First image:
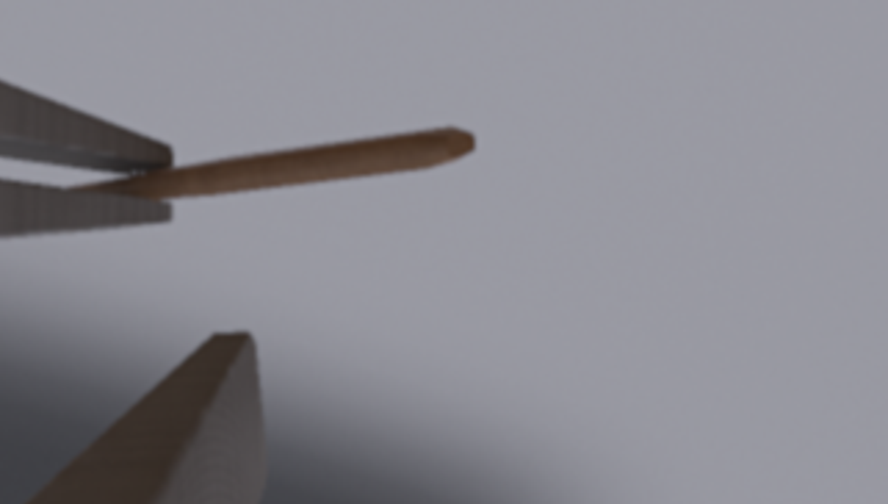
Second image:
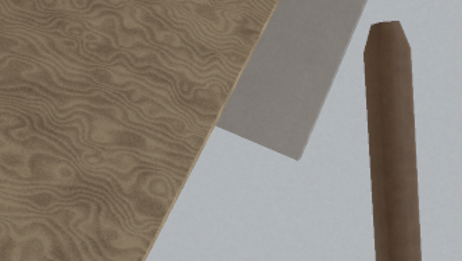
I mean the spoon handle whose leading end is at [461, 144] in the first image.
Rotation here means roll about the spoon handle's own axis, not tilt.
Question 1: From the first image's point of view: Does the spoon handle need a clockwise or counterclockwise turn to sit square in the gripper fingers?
clockwise
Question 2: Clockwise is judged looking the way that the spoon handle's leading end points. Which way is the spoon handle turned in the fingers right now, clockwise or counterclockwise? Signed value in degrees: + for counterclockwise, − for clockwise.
-16
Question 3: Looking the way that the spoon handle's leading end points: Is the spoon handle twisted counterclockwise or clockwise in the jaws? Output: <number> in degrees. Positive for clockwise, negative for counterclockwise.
16
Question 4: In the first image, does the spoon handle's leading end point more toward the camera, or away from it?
toward
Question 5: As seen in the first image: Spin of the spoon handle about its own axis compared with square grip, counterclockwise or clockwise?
counterclockwise
